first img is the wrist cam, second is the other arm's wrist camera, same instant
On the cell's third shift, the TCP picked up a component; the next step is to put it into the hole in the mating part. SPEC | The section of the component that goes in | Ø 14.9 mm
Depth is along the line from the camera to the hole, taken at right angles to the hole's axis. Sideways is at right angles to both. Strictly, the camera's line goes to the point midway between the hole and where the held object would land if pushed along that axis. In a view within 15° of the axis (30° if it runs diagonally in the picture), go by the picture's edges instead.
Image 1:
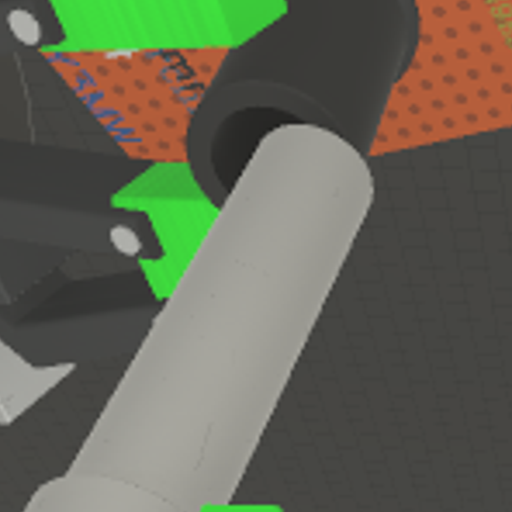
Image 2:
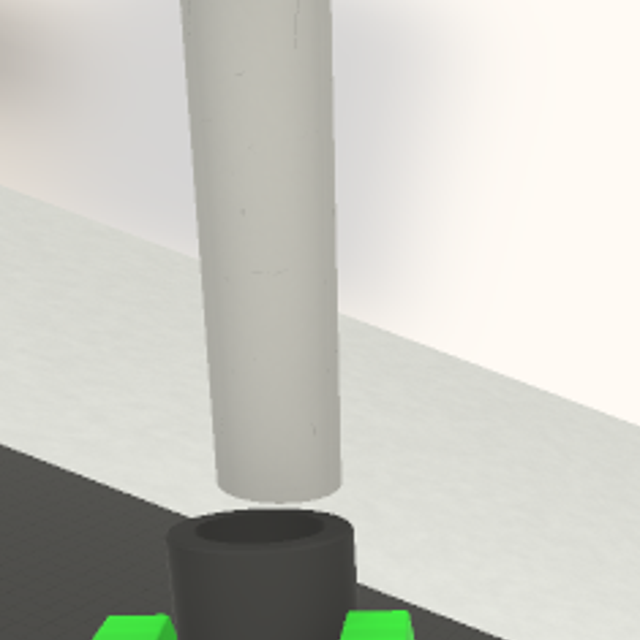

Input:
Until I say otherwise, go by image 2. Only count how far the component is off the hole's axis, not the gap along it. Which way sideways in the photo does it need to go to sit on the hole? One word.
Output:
left
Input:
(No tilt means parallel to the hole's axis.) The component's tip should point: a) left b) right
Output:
b
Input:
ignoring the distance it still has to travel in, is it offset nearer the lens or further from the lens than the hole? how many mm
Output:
further from the lens, 5.8 mm
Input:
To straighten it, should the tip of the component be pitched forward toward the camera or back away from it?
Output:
The tip should be pitched forward toward the camera.
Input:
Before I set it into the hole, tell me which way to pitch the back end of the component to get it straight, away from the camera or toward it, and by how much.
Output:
Away from the camera by 9°
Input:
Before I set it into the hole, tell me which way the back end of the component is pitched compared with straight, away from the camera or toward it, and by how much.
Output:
Toward the camera by 9°
